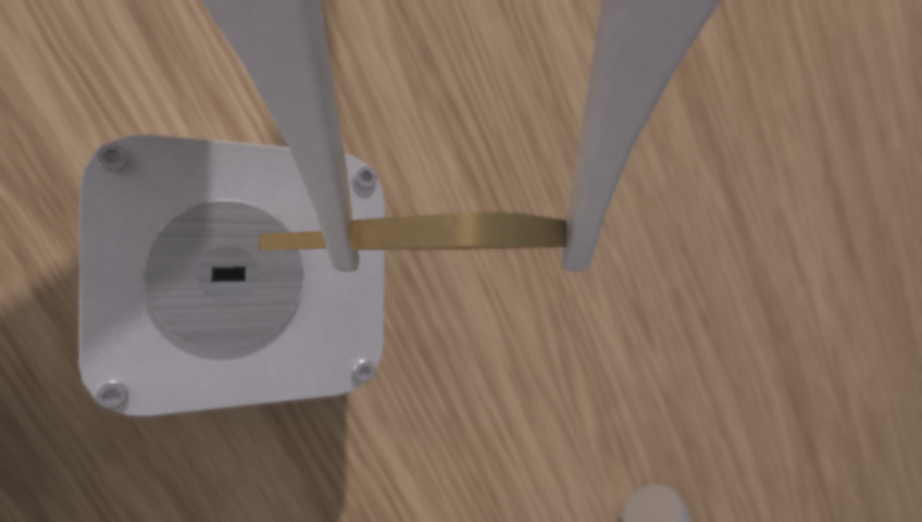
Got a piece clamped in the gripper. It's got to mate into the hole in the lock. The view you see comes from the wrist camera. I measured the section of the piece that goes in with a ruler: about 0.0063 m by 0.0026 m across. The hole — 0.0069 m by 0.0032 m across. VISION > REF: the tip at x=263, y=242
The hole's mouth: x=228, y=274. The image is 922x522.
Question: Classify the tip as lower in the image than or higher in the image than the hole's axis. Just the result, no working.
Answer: higher

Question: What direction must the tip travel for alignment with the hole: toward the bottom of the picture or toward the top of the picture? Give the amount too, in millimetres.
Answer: down, 6 mm

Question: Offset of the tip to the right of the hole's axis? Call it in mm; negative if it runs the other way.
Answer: +3

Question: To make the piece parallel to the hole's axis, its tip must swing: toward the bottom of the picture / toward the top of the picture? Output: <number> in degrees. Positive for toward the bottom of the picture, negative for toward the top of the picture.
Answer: -1

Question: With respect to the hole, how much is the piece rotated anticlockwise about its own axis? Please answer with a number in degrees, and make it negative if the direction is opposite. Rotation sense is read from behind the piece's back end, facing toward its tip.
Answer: +1

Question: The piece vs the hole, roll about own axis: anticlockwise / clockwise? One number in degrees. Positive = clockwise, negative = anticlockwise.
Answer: -1

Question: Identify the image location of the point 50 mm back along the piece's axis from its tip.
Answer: x=536, y=231

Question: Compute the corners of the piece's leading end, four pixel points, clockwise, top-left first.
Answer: x=258, y=234, x=267, y=235, x=268, y=250, x=259, y=250

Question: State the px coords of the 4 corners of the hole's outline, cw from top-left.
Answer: x=211, y=266, x=245, y=266, x=245, y=281, x=211, y=282

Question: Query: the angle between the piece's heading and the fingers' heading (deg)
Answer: 70°

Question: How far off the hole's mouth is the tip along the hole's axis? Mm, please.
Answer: Can't tell exactly when looking along the axis: probably 26 to 39 mm. A side view would help.

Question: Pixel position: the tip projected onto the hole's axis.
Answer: x=247, y=279

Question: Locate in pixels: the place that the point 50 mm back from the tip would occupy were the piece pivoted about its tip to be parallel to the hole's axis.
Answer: x=352, y=233

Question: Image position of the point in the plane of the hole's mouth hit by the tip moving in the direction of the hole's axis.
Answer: x=241, y=245
